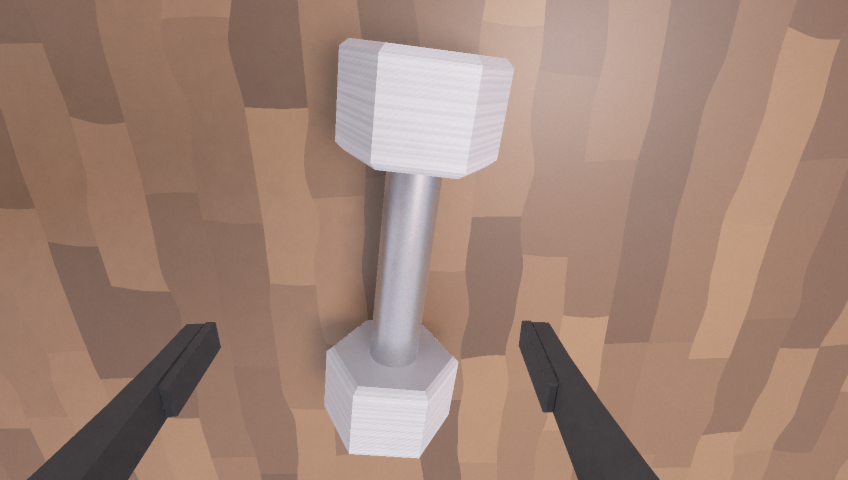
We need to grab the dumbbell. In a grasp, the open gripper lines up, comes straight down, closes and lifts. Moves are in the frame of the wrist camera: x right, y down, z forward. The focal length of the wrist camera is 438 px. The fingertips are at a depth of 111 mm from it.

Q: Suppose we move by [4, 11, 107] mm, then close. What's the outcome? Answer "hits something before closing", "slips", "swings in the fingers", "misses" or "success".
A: swings in the fingers
